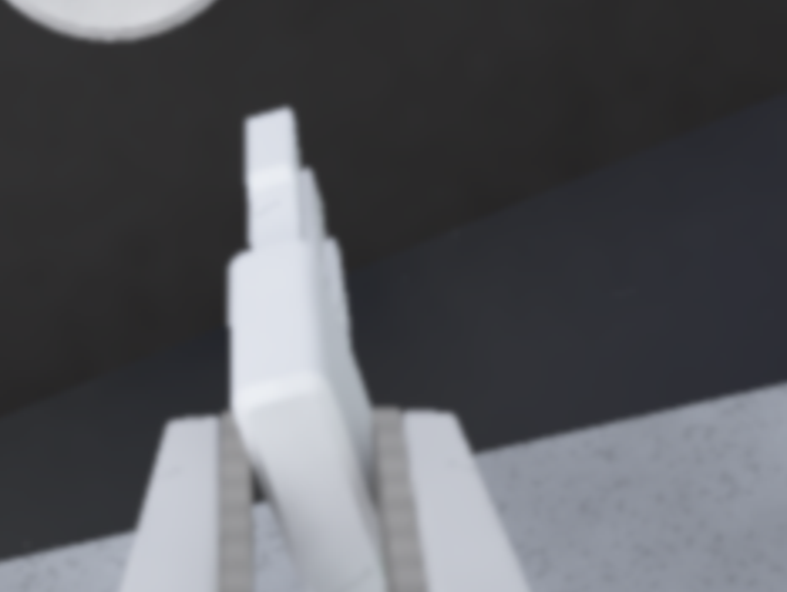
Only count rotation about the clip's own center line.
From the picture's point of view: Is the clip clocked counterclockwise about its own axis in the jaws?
Yes
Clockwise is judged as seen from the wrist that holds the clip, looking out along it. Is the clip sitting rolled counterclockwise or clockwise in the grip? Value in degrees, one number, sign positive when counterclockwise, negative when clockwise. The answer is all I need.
15
